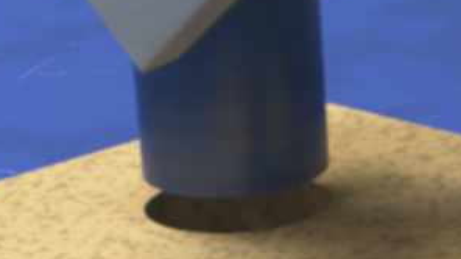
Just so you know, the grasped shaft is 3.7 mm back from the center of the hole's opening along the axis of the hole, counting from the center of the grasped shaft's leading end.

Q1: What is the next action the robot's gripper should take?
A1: It's lined up and straight, so slide it straight in.
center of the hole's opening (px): (237,202)
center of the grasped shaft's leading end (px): (234,167)
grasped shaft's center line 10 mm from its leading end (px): (227,71)
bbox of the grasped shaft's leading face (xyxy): [142, 140, 329, 197]
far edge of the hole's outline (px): (235,174)
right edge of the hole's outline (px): (332,196)
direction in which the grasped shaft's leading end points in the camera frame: [0.13, 0.95, 0.29]
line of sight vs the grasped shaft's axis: 72°
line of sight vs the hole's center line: 71°
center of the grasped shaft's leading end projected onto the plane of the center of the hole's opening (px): (237,202)
